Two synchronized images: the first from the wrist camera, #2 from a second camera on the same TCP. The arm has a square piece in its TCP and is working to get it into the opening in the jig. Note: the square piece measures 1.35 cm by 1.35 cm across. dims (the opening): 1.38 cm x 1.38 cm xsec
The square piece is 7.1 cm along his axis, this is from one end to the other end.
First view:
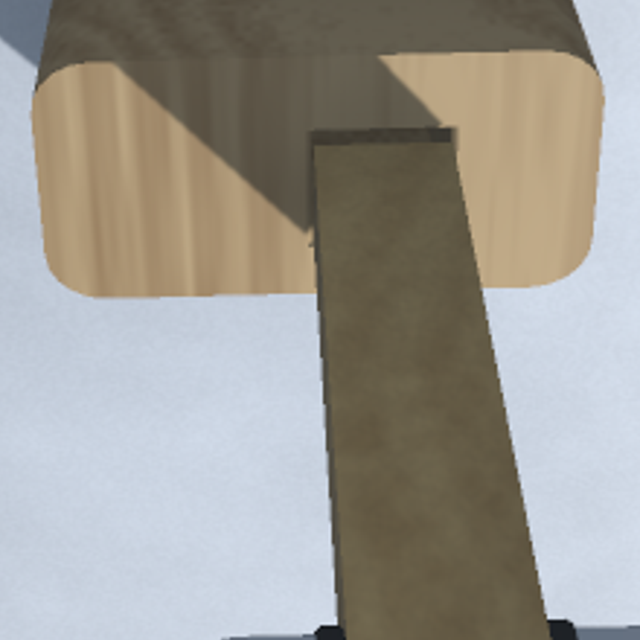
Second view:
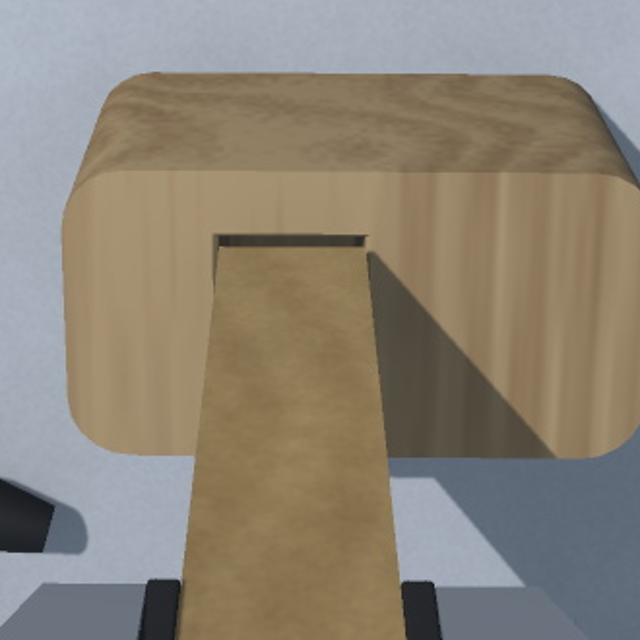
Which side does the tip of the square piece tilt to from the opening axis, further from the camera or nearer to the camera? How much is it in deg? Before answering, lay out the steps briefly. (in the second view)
If it were straight, the square piece would be seen about 30° from end-on
It's seen about 30° from end-on
Its rear end leans 30 - 30 = 0°
Final answer: 0°
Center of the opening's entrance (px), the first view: [381, 187]
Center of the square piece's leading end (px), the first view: [382, 198]
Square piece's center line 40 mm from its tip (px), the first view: [434, 613]
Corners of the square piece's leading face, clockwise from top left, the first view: [313, 145], [453, 142], [448, 249], [314, 252]
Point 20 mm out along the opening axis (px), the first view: [403, 359]
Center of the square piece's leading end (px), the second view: [292, 313]
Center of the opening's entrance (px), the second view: [291, 305]
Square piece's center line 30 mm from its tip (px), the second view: [290, 527]
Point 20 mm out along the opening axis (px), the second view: [290, 433]
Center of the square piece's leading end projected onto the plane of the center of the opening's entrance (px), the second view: [292, 305]
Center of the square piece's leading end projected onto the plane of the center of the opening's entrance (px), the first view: [381, 187]
